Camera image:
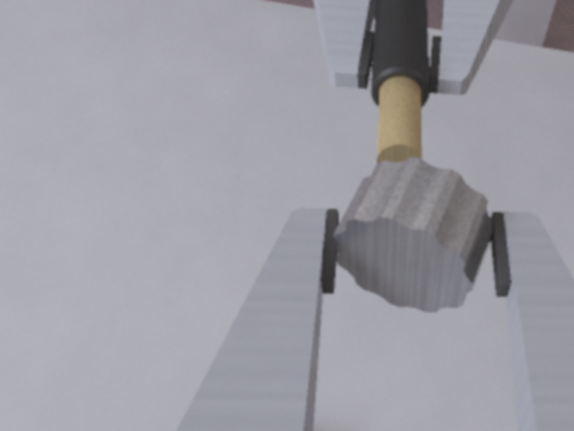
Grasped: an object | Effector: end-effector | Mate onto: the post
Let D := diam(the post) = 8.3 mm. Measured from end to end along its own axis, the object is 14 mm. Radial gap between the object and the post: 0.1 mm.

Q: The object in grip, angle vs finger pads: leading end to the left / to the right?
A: Right
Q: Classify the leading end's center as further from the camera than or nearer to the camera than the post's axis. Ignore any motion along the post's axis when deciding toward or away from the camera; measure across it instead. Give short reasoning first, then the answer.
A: Leading end at [426, 209], post at [399, 161]
Gap along the axis ≈ 7.1 mm
Pushed straight on, it lands at [425, 182]
Its miss has a component of 20.7 px further from the camera
Scale that way ≈ 3.95 px/mm
Offset = 20.7 / 3.95 = 5.2 mm
=> Further
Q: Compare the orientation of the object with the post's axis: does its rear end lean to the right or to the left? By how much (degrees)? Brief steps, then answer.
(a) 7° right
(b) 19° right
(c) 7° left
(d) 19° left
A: Leading end at [426, 209]
10 mm back along its center line: [408, 251]
If it were straight, that would be at [427, 251]
The difference has a component of 19.4 px to the left
At about 5.81 px/mm, that's 19.4 / 5.81 = 3.3 mm
Its rear end leans asin(3.3 / 10) = 19° that way, so its leading end points to the right
=> d
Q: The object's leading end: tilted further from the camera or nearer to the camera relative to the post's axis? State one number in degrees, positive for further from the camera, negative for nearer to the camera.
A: -3
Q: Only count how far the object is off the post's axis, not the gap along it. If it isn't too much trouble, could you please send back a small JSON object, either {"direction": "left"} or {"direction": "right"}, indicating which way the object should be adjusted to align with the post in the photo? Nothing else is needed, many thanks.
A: {"direction": "left"}
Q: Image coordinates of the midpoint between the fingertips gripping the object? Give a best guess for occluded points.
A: [414, 216]
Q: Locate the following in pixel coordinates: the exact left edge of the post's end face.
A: [376, 161]
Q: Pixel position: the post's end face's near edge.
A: [399, 144]
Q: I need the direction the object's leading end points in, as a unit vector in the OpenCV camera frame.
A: [0.34, -0.74, 0.57]
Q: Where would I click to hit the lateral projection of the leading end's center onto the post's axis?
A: [399, 189]
